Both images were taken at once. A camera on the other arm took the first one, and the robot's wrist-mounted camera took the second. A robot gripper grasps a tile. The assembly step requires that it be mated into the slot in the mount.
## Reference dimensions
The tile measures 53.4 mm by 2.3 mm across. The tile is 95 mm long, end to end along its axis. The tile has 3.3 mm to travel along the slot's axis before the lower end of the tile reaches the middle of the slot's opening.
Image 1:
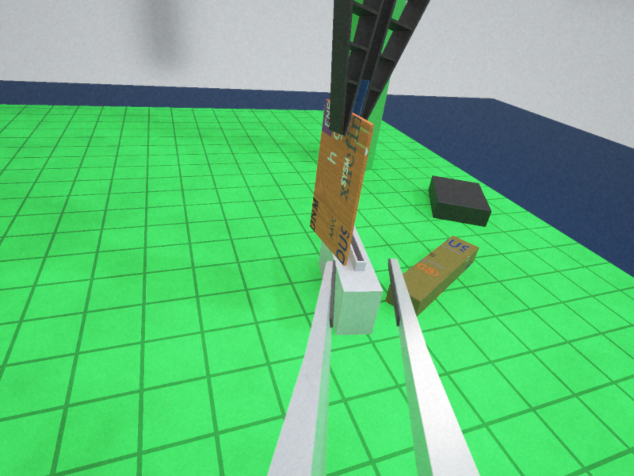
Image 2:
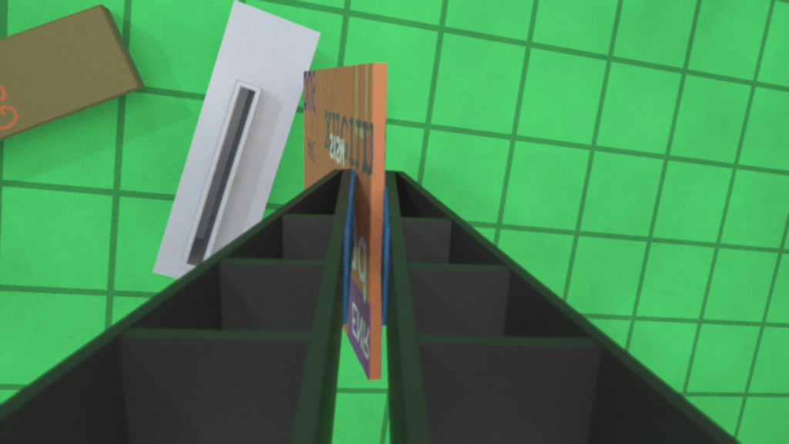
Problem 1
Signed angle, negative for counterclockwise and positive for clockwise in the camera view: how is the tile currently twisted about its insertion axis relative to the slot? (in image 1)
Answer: -18°
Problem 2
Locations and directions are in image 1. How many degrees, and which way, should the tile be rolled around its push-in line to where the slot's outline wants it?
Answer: 18° clockwise.
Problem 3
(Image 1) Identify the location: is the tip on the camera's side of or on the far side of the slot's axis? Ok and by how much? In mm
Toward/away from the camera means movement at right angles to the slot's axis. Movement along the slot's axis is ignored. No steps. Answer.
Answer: 19 mm to the camera's side
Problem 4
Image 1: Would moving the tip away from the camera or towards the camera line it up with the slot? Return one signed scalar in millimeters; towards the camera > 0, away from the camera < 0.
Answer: -19
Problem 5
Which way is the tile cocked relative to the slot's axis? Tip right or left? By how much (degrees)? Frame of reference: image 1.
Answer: 1 deg left
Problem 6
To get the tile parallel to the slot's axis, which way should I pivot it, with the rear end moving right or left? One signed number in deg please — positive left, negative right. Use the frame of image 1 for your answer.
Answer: 1
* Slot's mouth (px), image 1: (352, 239)
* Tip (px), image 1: (326, 244)
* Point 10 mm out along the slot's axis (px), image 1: (354, 228)
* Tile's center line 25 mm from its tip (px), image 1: (331, 214)
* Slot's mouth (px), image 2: (220, 178)
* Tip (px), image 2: (307, 162)
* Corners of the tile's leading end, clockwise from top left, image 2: (303, 71), (311, 71), (311, 248), (304, 248)
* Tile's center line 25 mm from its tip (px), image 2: (319, 173)
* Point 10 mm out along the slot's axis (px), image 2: (221, 184)
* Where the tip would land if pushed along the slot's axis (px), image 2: (306, 161)
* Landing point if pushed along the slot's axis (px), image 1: (326, 248)
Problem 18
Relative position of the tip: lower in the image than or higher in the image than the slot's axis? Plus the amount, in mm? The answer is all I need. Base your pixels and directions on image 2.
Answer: 5 mm higher
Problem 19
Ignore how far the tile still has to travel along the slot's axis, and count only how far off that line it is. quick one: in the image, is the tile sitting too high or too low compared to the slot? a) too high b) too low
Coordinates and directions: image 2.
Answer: a
